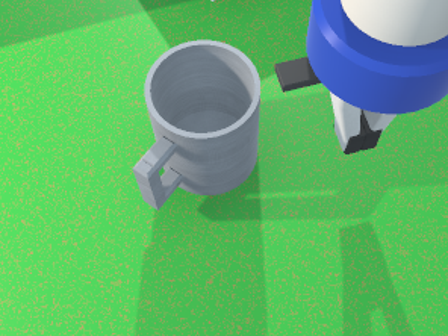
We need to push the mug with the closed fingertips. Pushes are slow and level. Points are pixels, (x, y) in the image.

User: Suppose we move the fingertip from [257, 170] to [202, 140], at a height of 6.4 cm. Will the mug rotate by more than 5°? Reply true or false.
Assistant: true
